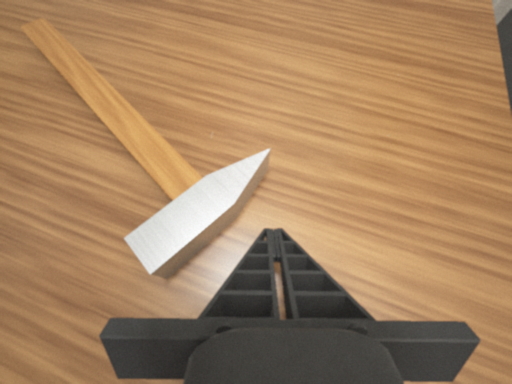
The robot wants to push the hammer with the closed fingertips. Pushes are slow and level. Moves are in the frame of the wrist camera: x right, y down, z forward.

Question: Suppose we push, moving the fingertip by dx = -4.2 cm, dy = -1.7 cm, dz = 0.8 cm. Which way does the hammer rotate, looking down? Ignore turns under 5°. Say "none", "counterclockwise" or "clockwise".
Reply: none
